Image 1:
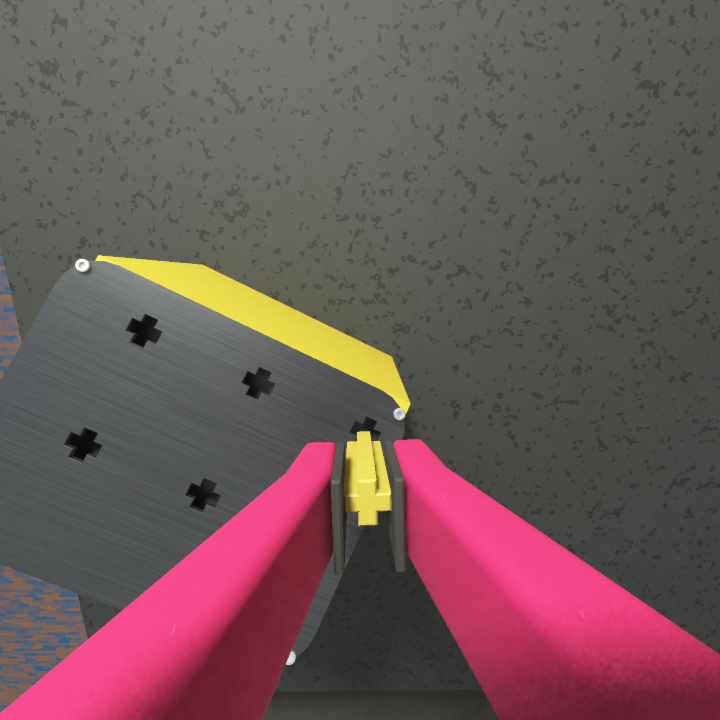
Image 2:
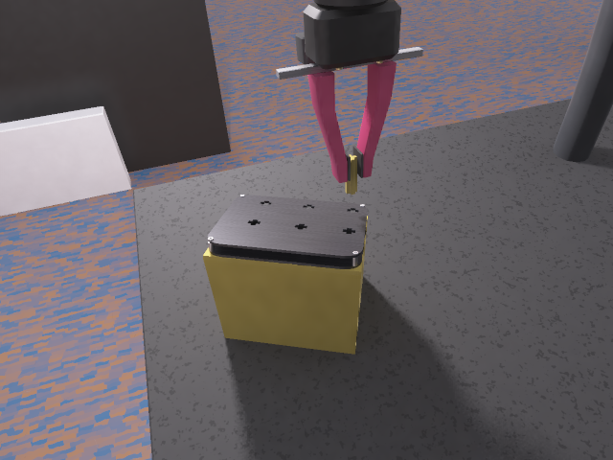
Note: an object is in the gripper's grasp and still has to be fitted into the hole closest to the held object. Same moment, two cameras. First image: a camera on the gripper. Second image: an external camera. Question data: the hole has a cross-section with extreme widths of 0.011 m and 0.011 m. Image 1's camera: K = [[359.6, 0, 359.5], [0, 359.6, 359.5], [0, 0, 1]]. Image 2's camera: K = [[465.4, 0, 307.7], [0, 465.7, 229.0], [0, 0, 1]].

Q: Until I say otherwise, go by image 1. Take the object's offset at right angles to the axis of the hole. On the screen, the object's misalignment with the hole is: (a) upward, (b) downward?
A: (b) downward
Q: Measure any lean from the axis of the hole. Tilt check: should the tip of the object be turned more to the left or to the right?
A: left
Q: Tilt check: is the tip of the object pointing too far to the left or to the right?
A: right
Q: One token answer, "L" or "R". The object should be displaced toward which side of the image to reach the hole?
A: R
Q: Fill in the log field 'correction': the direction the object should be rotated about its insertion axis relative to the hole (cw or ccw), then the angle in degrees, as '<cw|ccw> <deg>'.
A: cw 27
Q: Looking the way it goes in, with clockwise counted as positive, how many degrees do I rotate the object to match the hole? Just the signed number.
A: +27
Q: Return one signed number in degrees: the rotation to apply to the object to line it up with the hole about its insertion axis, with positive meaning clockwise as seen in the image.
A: 27
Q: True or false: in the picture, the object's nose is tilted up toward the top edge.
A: True
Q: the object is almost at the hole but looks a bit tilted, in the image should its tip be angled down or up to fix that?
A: its tip should be angled down.
